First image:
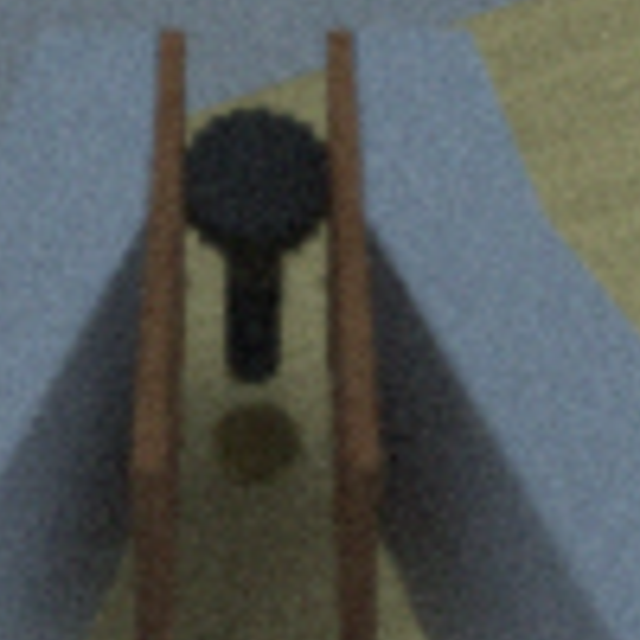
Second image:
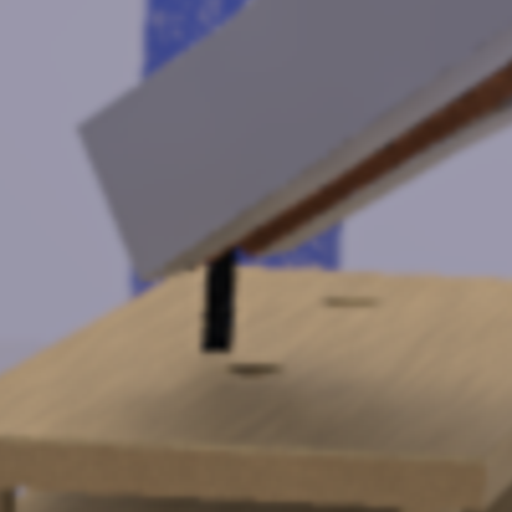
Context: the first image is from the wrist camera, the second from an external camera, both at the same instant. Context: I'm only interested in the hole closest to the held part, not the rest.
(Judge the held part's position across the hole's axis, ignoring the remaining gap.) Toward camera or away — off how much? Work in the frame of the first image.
3.7 mm away from the camera.
